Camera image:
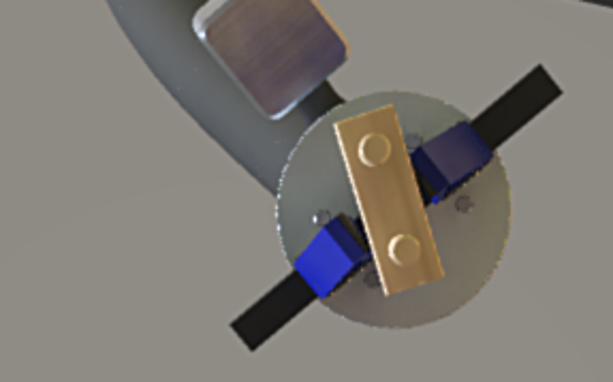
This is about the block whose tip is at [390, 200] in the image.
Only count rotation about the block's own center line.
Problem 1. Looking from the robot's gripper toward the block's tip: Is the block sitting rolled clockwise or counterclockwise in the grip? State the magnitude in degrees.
counterclockwise, 22.0°
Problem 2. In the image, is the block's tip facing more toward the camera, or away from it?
toward
